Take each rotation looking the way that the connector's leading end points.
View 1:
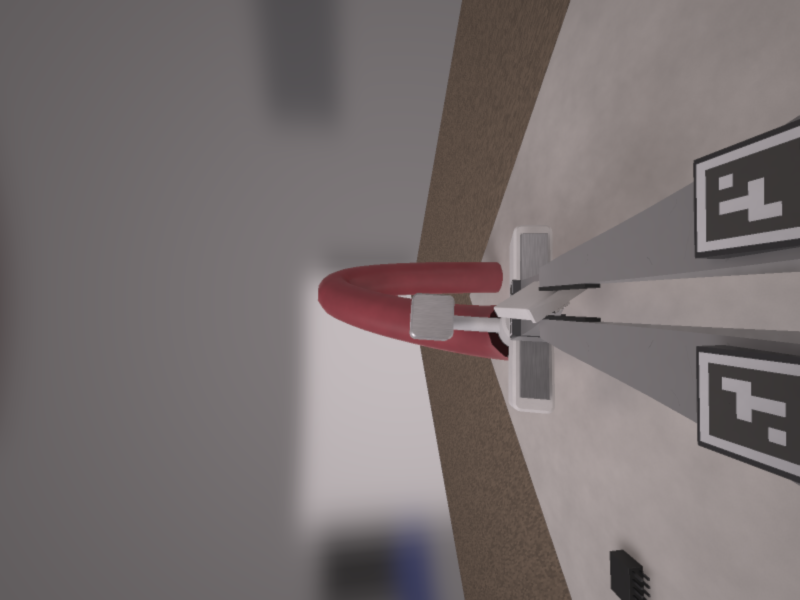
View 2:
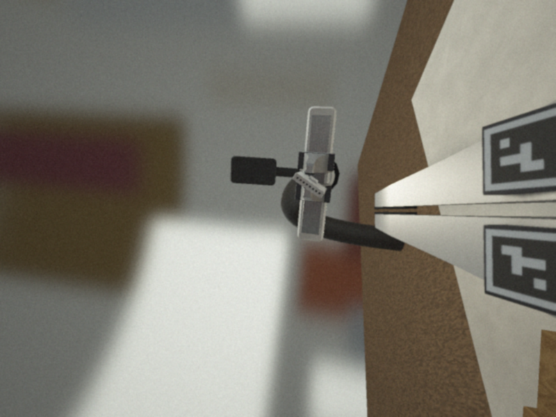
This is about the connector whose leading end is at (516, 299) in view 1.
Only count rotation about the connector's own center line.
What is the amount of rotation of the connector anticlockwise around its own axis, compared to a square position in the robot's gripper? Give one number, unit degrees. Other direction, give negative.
30
